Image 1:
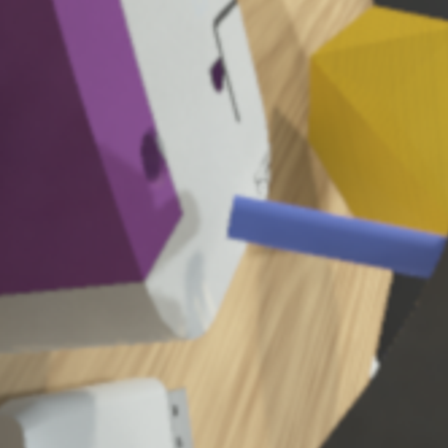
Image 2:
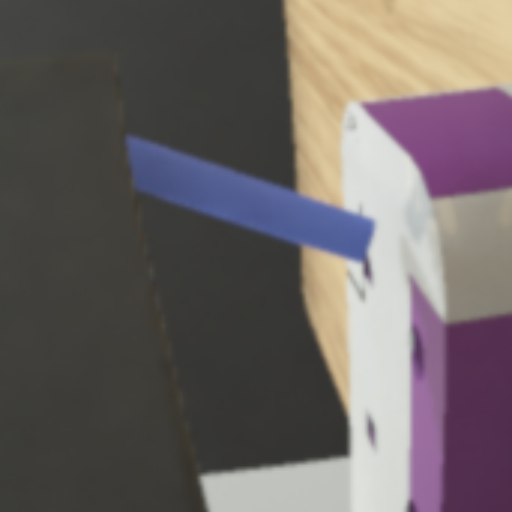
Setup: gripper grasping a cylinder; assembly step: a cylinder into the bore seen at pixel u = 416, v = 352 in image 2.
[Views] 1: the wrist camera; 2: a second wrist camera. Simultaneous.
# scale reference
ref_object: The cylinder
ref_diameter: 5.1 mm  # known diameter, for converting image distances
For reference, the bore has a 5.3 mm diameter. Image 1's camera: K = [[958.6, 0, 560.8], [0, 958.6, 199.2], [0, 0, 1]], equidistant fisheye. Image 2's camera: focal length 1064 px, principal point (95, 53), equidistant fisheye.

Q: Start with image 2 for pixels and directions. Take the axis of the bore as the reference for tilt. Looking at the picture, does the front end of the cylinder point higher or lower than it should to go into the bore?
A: lower
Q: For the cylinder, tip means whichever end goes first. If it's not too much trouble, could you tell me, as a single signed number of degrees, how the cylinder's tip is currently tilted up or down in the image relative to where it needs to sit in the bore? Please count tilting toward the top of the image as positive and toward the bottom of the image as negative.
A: -25°
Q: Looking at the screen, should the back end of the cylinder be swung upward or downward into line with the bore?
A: downward
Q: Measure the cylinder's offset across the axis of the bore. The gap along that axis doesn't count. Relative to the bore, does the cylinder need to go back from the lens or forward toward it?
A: Forward toward the lens, 1 mm.
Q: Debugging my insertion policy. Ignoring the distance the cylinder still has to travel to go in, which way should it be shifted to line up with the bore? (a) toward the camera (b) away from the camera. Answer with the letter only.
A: a
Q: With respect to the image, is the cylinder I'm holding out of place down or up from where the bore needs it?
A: up
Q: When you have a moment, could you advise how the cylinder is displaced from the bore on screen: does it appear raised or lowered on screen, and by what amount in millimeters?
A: Raised, 13 mm
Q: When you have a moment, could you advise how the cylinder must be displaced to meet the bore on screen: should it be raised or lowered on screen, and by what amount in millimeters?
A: Lowered, 13 mm
